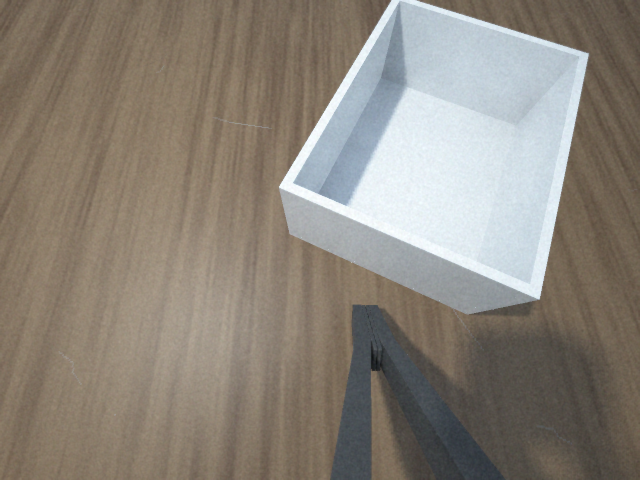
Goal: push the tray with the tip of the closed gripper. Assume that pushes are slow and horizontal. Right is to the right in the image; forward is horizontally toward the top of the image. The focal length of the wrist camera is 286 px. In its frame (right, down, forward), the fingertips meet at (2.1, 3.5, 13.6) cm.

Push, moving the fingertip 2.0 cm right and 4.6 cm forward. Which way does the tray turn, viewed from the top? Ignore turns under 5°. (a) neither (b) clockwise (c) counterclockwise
a

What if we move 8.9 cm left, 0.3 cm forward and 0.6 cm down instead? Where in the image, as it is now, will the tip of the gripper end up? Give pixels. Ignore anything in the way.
(183, 309)

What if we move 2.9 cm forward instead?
(361, 255)

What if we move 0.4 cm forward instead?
(363, 306)

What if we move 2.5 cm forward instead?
(361, 263)

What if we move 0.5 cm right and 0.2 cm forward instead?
(374, 309)
